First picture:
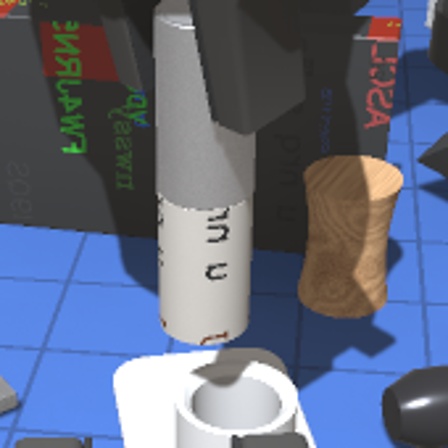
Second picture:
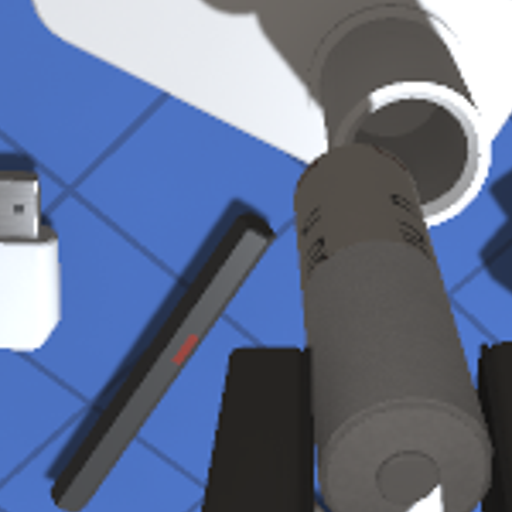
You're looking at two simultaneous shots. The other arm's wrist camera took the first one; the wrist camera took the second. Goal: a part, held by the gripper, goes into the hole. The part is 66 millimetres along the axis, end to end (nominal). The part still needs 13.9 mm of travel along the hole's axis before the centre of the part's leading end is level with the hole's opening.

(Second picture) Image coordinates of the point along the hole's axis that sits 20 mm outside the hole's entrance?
(427, 213)
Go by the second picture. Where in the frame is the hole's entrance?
(411, 158)
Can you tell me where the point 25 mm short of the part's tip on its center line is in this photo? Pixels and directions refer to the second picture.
(370, 282)
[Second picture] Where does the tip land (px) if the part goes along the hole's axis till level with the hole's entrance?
(347, 161)
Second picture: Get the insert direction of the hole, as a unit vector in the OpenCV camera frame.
[-0.09, -0.49, 0.86]
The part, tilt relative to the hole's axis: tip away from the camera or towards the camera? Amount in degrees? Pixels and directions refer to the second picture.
0°
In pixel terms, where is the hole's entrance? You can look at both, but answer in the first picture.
(236, 396)
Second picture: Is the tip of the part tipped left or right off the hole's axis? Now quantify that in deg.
0°
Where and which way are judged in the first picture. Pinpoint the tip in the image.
(204, 320)
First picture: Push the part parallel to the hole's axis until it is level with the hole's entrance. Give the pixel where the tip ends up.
(203, 374)
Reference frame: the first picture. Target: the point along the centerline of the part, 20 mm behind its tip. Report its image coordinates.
(204, 236)
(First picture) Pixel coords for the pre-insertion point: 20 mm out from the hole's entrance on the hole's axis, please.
(238, 316)
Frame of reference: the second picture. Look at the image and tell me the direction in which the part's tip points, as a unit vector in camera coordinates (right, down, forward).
[-0.09, -0.49, 0.86]
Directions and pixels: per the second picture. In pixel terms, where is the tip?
(355, 199)
